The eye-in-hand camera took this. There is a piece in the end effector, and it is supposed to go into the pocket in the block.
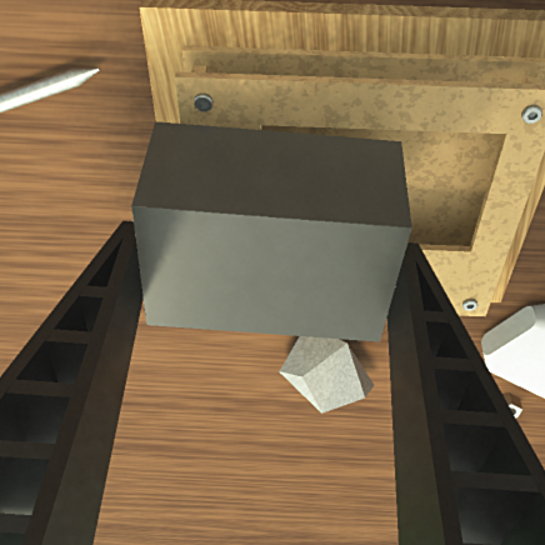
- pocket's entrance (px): [374, 193]
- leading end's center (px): [274, 194]
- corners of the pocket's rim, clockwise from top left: [260, 125], [506, 134], [471, 251], [262, 244]
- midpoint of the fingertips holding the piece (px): [269, 260]
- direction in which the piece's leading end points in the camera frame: [0.04, -0.73, 0.68]
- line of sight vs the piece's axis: 41°
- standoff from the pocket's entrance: 3.6 mm
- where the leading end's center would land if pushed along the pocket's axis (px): [275, 184]
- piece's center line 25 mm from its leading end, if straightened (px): [268, 275]
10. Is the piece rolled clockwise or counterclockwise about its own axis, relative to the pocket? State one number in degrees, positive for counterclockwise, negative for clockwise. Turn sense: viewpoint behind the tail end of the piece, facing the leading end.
-3
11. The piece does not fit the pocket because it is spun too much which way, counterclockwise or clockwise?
clockwise
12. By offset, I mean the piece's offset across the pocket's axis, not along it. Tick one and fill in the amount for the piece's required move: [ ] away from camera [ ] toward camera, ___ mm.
Away from camera, 3.0 mm
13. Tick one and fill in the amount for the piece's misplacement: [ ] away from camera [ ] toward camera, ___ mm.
Toward camera, 3.0 mm
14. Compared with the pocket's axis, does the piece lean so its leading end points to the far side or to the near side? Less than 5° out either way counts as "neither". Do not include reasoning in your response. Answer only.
neither
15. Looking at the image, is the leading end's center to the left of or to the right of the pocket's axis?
left
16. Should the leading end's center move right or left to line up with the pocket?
right
